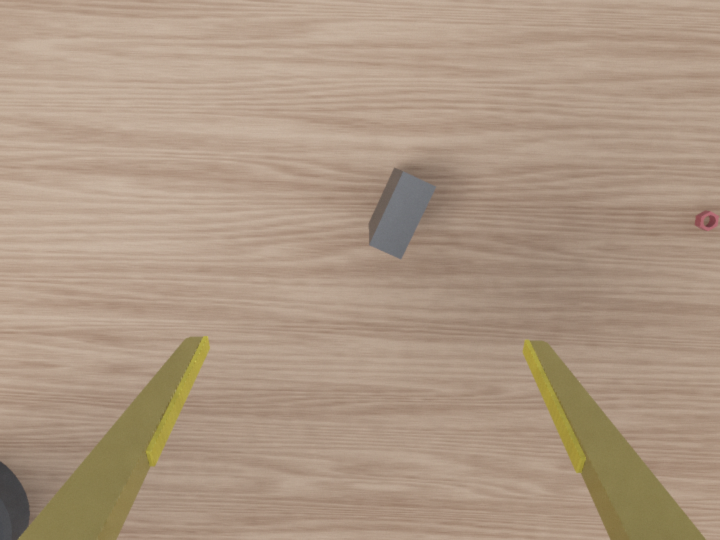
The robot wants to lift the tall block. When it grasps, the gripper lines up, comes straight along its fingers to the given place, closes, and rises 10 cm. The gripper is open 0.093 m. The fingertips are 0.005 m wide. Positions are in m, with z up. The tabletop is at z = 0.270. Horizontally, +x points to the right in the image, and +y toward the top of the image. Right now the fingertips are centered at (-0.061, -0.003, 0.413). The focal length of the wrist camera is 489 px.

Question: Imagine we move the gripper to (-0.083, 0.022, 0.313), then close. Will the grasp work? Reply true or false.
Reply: false
